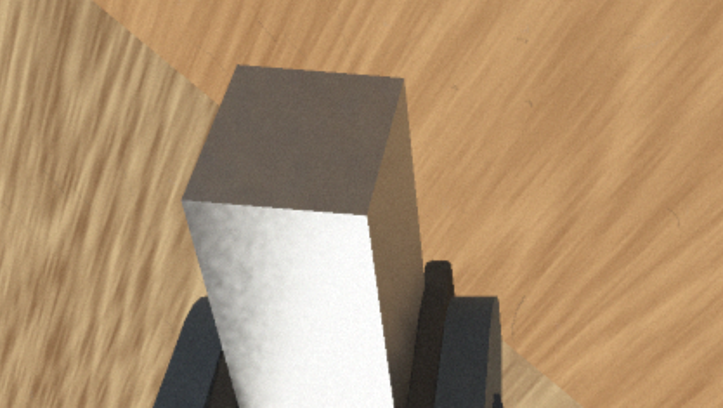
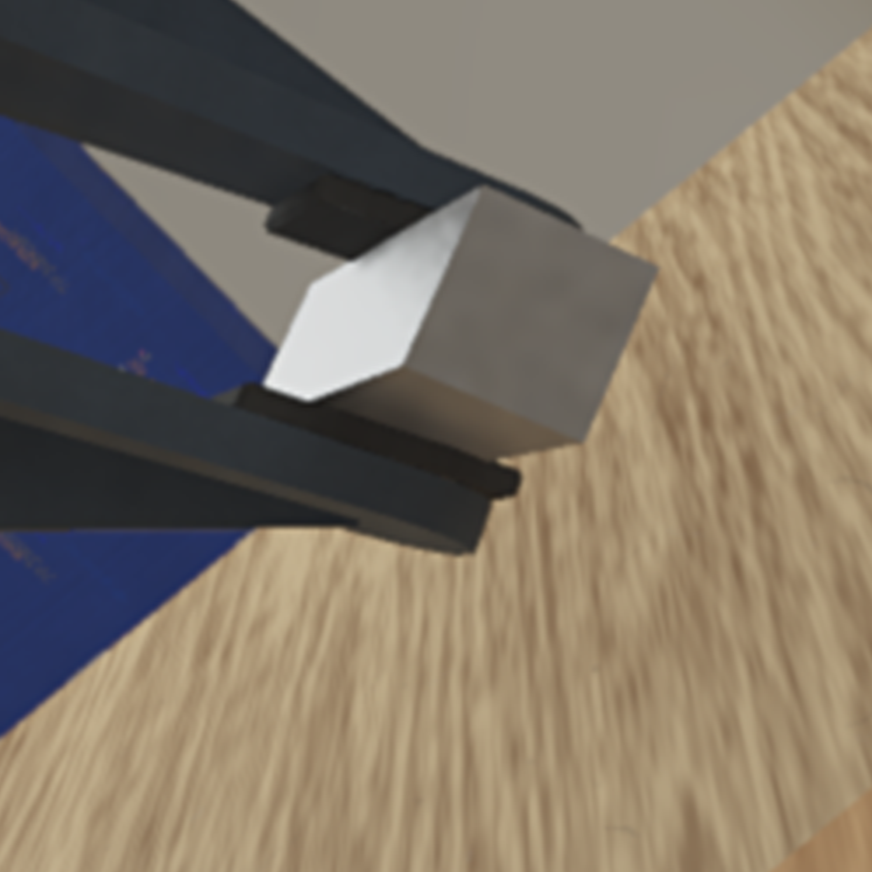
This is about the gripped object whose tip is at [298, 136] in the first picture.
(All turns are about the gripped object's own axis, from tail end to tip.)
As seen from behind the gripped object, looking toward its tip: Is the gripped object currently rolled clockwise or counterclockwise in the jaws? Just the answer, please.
Counterclockwise
